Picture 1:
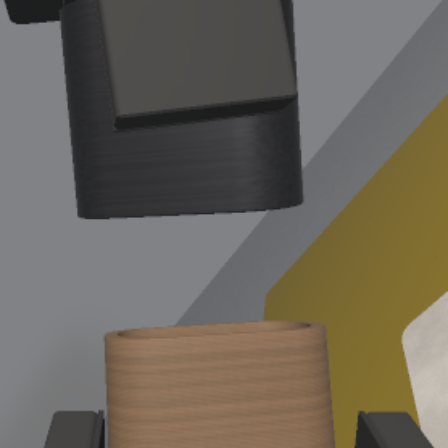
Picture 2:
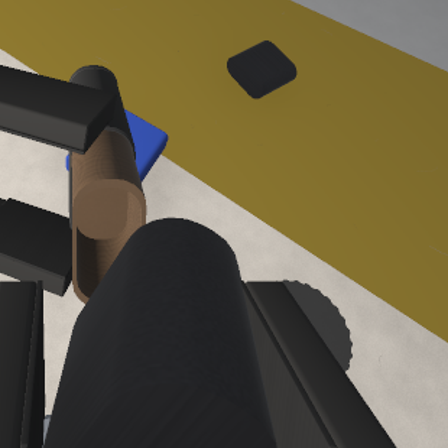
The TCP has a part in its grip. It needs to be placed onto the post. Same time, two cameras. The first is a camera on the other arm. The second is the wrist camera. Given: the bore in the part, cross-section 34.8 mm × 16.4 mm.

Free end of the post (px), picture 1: (214,328)
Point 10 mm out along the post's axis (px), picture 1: (210,264)
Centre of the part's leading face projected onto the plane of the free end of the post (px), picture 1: (192,326)
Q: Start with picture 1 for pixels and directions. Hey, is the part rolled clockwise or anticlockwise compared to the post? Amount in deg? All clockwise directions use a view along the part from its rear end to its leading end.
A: Clockwise, 26°
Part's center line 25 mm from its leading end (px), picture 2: (144,430)
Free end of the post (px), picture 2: (108,247)
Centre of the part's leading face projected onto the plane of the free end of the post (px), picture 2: (137,239)
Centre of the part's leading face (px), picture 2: (150,304)
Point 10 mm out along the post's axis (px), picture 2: (112,278)
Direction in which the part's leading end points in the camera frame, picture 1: [0.08, 0.99, 0.09]
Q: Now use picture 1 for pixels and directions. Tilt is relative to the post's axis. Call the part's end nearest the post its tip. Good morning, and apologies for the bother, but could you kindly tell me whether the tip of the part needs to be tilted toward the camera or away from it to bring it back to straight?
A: Toward
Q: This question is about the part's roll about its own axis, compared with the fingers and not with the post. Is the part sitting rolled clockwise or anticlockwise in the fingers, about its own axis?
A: Clockwise
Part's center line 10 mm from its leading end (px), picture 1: (182,150)
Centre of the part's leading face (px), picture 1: (186,209)
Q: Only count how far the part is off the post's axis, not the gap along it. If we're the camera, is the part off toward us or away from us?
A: away from us
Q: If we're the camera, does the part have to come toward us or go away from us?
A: toward us
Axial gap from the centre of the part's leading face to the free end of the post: 19.5 mm
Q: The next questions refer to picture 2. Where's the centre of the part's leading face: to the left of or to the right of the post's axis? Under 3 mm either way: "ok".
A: Right
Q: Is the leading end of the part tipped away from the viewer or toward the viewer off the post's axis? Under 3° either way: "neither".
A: Away
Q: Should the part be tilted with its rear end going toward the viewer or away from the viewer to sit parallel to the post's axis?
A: Away
